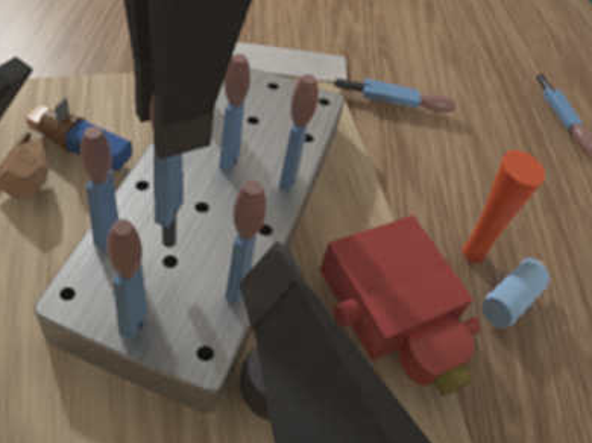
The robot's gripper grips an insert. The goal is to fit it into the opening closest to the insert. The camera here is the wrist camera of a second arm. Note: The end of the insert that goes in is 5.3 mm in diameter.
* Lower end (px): [169, 242]
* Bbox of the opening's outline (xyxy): [161, 254, 178, 268]
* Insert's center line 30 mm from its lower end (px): [168, 183]
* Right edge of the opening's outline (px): [178, 261]
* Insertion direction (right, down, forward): [-0.05, 0.70, 0.72]
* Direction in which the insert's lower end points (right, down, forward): [-0.05, 0.69, 0.72]
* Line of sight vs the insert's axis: 37°
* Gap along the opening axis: 12.0 mm
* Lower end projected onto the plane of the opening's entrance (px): [169, 262]
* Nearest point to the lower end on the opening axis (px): [169, 241]
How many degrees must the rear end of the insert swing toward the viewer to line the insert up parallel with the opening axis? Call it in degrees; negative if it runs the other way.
0
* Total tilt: 0°
